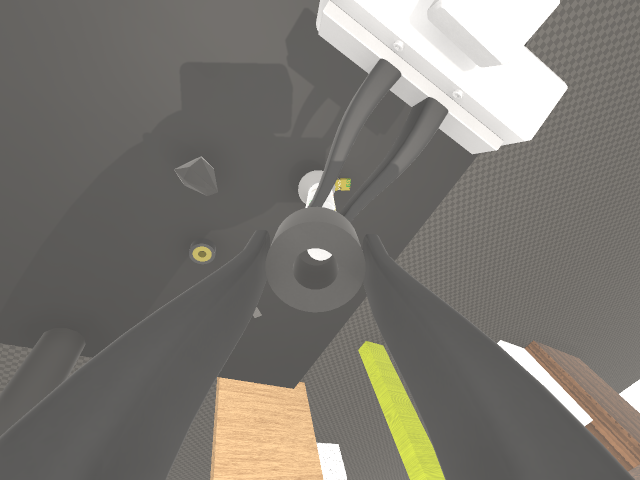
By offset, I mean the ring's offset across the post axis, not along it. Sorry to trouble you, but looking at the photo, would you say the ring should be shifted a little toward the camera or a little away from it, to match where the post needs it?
away

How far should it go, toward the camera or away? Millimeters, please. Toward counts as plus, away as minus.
-7.3 mm

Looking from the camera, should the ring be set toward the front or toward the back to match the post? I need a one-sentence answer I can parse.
It should be set toward the back.

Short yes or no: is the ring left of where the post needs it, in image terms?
Yes

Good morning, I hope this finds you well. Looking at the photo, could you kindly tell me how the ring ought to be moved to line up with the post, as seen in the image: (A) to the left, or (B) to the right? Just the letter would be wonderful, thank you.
B
